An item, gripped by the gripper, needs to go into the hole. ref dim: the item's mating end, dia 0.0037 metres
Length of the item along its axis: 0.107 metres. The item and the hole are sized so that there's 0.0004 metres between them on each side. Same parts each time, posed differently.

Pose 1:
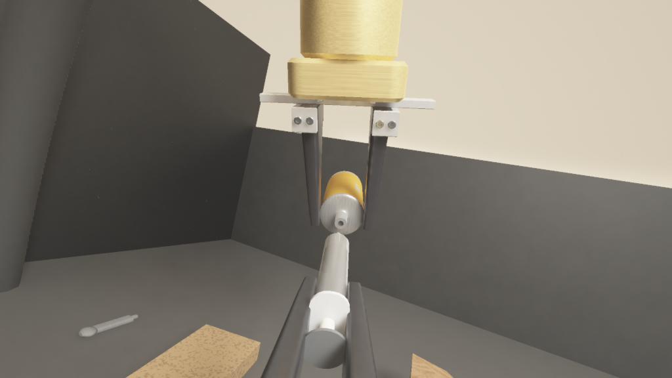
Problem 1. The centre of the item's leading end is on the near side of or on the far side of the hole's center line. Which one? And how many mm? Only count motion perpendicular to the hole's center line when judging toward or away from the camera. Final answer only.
far side, 0.6 mm
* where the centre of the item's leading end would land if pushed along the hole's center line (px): [339, 224]
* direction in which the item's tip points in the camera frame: [0.06, -0.31, 0.95]

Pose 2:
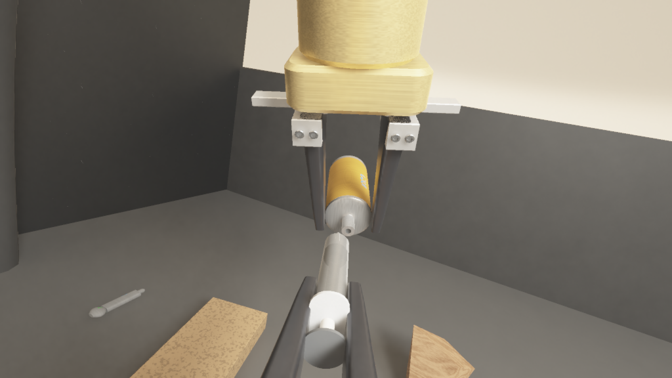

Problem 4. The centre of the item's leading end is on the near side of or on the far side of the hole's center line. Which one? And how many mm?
far side, 0.9 mm
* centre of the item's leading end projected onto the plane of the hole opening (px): [338, 231]
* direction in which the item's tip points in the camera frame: [0.06, -0.31, 0.95]

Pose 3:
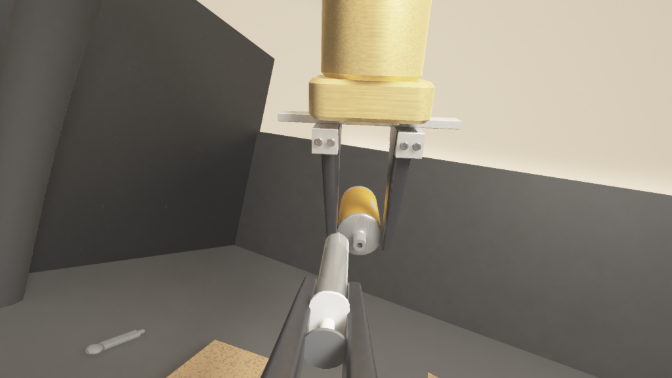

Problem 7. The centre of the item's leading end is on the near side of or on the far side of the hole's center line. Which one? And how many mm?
near side, 11.5 mm
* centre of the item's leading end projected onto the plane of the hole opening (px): [338, 230]
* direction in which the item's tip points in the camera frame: [0.06, -0.31, 0.95]

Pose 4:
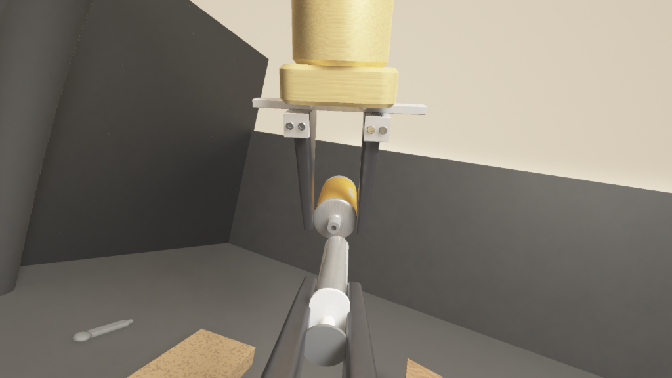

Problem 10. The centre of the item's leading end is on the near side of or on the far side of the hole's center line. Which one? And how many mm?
near side, 0.8 mm
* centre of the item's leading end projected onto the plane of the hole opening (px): [338, 227]
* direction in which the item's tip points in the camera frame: [0.06, -0.27, 0.96]
